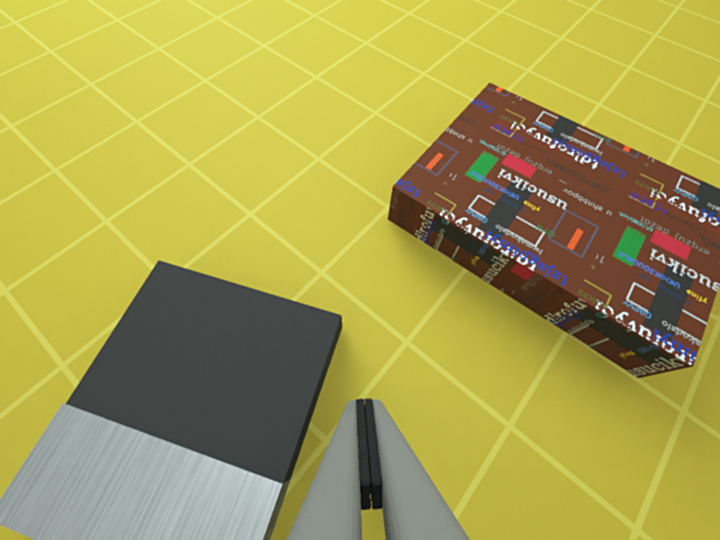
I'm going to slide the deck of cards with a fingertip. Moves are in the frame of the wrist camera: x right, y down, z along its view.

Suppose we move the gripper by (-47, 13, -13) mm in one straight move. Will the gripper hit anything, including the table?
Yes
